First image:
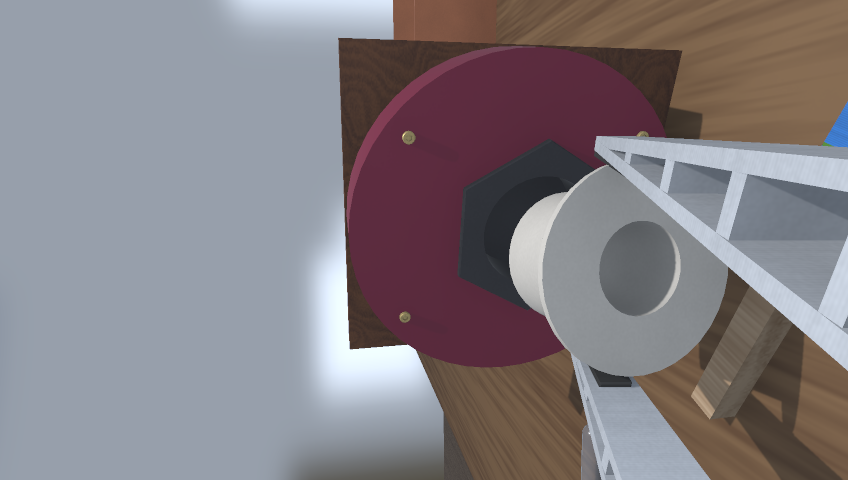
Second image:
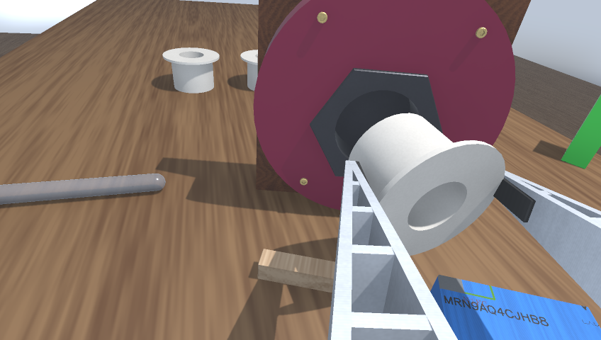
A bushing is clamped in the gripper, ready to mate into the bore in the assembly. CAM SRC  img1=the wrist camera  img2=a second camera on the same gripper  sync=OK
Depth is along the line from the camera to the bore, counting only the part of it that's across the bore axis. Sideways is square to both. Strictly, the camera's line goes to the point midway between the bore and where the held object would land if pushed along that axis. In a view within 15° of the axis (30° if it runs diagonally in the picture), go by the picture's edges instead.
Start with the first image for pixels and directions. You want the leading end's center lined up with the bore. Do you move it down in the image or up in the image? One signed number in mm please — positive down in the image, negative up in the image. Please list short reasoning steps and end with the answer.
Leading end at (567, 256), bore at (538, 232)
Gap along the axis ≈ 22.1 mm
Pushed straight in, it lands at (538, 229)
Its miss has a component of 1.6 px up in the image
Scale that way ≈ 2.94 px/mm
Offset = 1.6 / 2.94 = 0.5 mm
=> 0.5

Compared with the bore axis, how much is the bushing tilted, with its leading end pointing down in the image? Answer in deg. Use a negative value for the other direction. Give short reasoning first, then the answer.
Leading end at (567, 256)
30 mm back along its center line: (637, 268)
If it were straight, that would be at (624, 308)
The difference has a component of 38.0 px up in the image
At about 4.25 px/mm, that's 38.0 / 4.25 = 8.9 mm
Its tail end leans asin(8.9 / 30) = 17° that way, so its leading end points down in the image
=> 17
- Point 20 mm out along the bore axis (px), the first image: (565, 256)
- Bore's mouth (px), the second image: (377, 131)
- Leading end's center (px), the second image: (390, 154)
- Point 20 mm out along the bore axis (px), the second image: (386, 152)
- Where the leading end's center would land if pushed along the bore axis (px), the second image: (380, 130)
